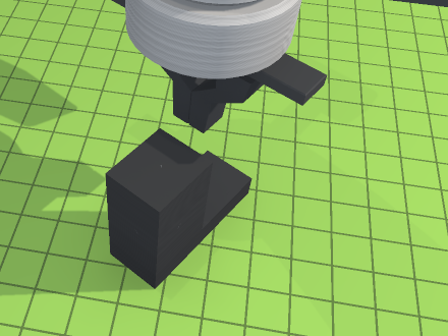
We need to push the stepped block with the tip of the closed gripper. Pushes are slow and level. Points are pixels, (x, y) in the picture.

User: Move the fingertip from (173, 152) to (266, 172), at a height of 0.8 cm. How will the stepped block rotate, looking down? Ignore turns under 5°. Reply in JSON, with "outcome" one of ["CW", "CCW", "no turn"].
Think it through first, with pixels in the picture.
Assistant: In the picture, it goes mostly right.
The center of mass is at (167, 208). Projected to the push's height, it's at (165, 230).
The push's line passes above the center of mass.
Pushing right, above the center of mass, turns it clockwise.
Answer: {"outcome": "CW"}
